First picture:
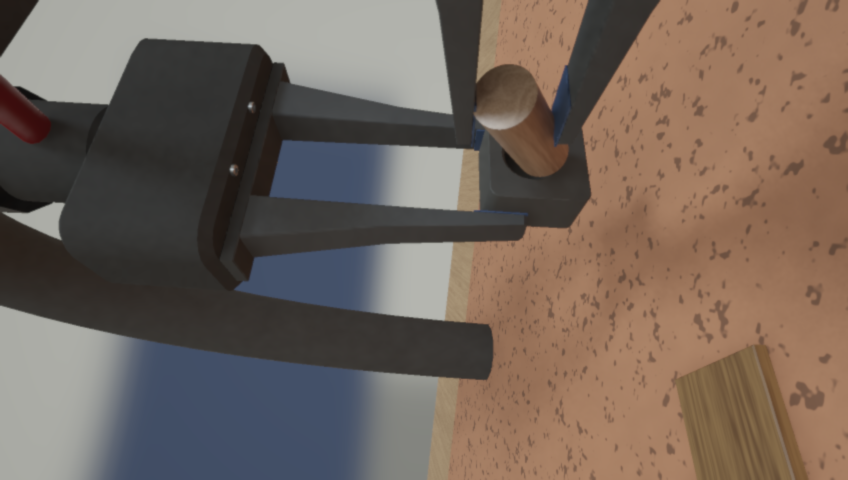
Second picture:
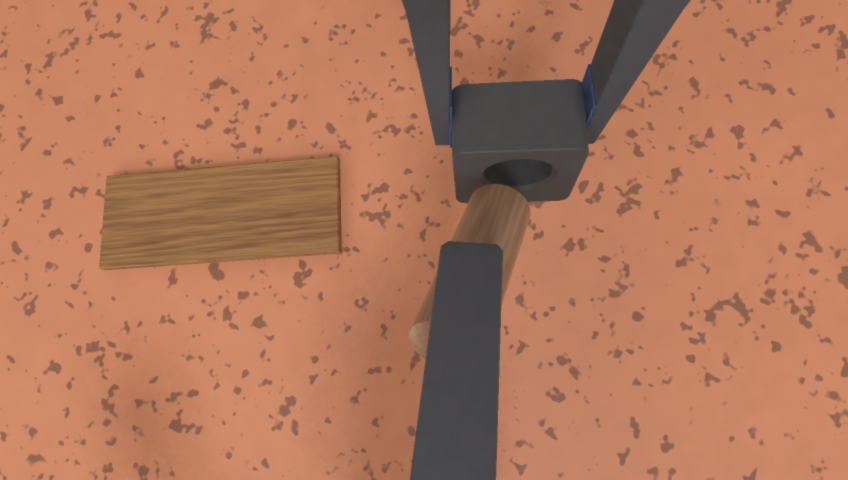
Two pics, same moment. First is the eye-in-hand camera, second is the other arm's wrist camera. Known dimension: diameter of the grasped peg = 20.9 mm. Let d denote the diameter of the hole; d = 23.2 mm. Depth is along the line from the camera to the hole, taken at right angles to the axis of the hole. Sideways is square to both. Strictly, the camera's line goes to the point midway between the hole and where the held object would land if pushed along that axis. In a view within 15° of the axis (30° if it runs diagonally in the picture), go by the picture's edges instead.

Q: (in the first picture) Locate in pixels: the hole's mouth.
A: (531, 154)
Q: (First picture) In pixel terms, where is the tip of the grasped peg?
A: (542, 151)
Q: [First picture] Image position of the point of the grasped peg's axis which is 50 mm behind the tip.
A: (510, 105)
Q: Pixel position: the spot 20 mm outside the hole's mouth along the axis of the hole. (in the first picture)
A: (544, 125)
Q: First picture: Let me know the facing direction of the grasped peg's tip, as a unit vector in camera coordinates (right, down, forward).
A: [0.41, 0.14, 0.90]
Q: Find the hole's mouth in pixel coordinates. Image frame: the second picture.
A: (517, 176)
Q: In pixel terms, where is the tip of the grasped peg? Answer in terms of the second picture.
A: (499, 209)
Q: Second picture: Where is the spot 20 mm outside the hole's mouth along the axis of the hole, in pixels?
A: (520, 232)
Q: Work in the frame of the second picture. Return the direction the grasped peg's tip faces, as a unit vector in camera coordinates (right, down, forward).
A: [0.34, -0.67, 0.67]
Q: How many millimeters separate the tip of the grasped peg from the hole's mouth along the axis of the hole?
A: 11 mm
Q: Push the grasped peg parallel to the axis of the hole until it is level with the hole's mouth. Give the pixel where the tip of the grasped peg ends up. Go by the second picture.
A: (498, 177)
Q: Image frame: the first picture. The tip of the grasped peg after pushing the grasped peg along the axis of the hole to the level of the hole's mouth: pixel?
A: (534, 167)
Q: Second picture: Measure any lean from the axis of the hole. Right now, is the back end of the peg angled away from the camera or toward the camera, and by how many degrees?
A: Toward the camera, 30 degrees
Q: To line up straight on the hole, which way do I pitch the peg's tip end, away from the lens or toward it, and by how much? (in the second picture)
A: Toward the lens, 30°
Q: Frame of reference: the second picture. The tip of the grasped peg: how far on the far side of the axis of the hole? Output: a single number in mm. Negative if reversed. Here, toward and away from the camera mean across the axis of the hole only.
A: 0
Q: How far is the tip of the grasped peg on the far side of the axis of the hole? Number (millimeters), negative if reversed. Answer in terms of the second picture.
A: 0
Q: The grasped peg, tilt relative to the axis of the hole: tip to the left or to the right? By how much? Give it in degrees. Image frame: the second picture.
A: Right, 15°
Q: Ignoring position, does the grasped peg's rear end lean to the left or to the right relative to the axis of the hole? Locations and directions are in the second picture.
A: Left
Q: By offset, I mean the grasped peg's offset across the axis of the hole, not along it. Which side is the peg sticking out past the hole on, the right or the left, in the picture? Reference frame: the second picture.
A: left
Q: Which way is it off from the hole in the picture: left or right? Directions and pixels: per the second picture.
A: Left
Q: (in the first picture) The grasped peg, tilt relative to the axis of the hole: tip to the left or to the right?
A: Right
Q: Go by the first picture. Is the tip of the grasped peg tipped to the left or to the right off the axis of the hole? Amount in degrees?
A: Right, 18°
